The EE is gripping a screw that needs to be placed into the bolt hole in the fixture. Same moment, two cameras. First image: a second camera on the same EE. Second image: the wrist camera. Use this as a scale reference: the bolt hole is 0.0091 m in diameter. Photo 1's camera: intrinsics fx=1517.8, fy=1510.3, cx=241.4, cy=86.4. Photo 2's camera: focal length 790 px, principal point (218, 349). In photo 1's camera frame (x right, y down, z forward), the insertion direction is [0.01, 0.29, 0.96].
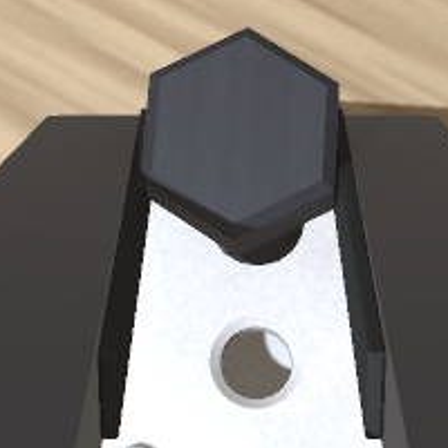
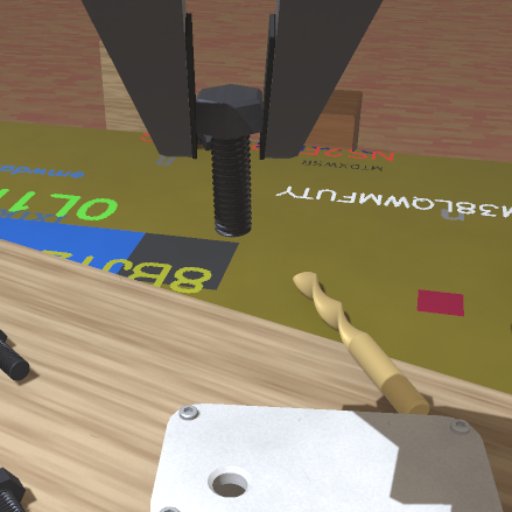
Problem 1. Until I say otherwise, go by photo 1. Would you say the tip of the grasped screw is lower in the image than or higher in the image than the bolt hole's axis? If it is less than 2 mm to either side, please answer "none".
higher

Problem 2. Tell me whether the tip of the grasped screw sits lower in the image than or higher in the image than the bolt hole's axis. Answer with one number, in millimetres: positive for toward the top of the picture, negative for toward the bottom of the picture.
3.5

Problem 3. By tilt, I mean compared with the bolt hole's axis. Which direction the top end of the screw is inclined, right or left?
It is inclined to the left.

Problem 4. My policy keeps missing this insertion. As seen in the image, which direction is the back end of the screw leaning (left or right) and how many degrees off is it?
Left, 2 degrees
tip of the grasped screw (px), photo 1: (257, 219)
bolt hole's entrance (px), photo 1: (256, 361)
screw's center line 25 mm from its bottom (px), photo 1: (242, 142)
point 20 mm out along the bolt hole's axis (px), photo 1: (255, 340)
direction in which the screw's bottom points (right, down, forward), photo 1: [0.05, 0.29, 0.96]
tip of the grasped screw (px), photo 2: (233, 229)
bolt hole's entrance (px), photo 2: (230, 481)
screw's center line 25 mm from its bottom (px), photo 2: (229, 111)
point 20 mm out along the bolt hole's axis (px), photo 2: (230, 421)
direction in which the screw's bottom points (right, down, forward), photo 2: [0.04, 0.82, 0.57]
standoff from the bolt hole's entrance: 69.6 mm
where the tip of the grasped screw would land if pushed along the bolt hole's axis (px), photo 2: (231, 471)
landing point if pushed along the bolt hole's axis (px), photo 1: (258, 333)

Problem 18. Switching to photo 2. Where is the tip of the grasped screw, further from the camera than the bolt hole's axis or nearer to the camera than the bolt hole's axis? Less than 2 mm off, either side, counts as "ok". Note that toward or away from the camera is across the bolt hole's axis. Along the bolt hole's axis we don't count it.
further

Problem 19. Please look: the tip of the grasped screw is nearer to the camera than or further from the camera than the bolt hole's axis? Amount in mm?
further, 3.5 mm
